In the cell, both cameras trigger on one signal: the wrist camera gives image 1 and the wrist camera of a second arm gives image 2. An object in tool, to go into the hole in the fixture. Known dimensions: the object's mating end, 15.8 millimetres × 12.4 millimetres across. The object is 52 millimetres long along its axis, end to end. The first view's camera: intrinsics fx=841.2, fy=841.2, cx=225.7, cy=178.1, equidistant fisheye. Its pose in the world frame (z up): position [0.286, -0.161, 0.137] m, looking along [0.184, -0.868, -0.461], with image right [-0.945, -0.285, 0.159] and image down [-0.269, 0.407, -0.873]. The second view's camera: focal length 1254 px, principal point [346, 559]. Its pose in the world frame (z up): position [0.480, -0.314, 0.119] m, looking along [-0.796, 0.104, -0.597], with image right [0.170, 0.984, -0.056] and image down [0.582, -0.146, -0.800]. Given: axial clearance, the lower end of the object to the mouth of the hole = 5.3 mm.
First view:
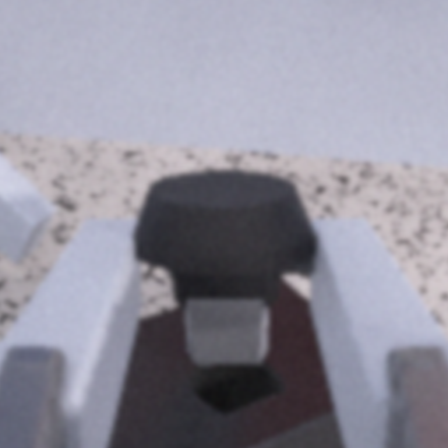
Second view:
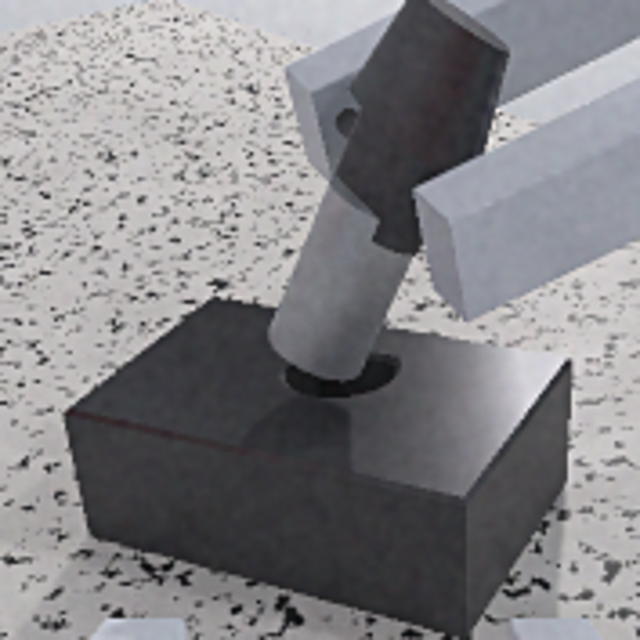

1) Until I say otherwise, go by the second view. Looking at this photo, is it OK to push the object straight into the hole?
No. Tilt the object's upper end 25.7 deg left, pivoting on its bottom. Turn it 34.9 deg counterclockwise, as seen from its upper end. Shift the object 0.37 cm right and 0.49 cm away from the camera. Then slide it straight in.
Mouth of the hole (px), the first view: [237, 383]
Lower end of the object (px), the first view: [227, 345]
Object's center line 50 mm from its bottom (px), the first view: [222, 197]
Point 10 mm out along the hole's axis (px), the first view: [246, 346]
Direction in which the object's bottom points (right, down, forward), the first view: [0.02, 0.62, 0.78]
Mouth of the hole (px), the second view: [339, 367]
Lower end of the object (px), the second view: [315, 353]
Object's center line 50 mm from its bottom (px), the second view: [453, 34]
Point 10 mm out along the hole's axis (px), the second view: [336, 309]
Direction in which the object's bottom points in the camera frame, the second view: [-0.38, 0.76, 0.52]
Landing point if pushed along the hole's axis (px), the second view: [317, 383]
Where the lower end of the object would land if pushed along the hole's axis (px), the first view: [223, 364]

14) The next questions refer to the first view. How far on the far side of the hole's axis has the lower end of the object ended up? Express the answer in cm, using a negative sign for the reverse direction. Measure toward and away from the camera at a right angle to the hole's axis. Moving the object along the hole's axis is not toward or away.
0.49

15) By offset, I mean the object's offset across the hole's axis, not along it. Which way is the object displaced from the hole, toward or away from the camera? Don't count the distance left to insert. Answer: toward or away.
away
